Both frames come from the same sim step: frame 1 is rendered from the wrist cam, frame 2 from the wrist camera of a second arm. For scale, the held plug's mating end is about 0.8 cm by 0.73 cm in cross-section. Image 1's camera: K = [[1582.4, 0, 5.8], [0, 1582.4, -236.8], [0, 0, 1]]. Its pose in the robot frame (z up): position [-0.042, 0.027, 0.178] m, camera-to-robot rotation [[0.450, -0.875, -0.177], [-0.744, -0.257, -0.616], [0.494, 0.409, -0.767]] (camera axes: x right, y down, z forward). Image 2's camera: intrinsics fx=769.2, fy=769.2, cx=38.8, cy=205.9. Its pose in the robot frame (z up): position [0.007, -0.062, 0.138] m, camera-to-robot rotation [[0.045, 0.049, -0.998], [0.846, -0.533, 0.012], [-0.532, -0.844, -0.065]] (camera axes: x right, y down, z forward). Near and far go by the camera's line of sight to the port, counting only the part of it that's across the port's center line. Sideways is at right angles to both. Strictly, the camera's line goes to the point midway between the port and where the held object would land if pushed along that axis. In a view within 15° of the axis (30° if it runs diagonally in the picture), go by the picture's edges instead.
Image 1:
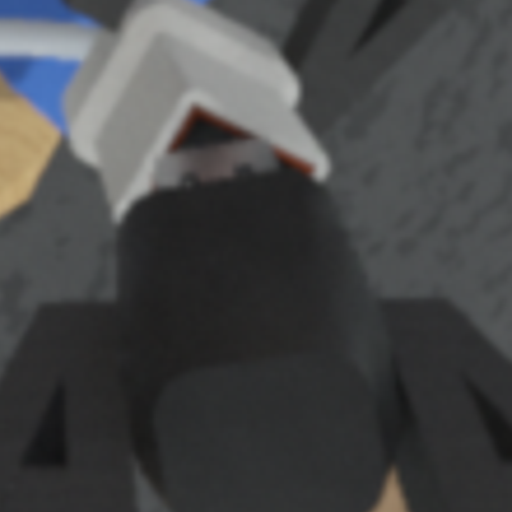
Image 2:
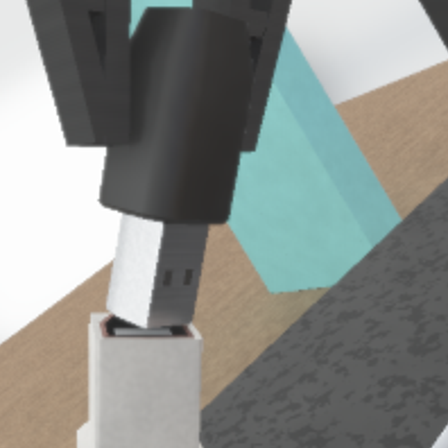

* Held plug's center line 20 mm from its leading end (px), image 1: (244,321)
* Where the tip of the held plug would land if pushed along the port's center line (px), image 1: (217,192)
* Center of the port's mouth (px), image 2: (143,325)
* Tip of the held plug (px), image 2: (145,317)
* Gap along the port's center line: 1 mm
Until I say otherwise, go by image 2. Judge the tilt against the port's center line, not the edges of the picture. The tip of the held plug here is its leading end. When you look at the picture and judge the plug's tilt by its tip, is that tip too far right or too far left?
The tip is too far left.
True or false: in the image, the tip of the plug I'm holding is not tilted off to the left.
False
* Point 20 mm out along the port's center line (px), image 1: (291,336)
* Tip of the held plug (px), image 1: (220,197)
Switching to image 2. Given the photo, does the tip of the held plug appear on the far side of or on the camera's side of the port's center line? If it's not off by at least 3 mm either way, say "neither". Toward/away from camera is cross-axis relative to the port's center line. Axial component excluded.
neither
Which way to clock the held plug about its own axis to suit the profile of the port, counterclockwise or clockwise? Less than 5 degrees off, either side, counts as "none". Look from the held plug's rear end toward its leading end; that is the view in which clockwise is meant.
Clockwise
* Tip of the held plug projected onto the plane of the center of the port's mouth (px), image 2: (145,325)
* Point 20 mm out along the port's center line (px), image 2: (146,150)
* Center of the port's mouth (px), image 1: (221,191)
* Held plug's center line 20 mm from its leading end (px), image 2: (174,144)
